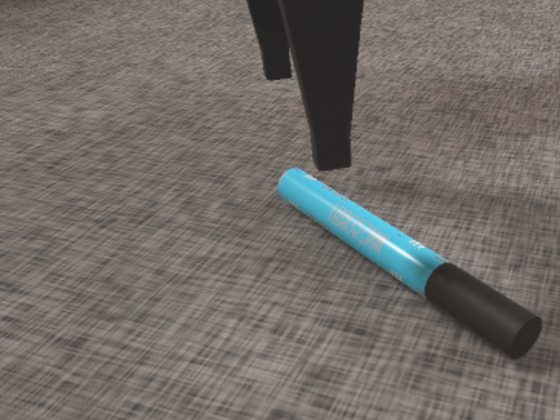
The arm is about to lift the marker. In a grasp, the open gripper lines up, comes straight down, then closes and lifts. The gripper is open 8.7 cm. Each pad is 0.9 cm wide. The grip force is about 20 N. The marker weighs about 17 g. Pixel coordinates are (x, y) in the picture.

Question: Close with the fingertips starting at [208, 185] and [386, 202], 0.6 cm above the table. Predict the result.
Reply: A finger catches its edge, and pushes it aside.
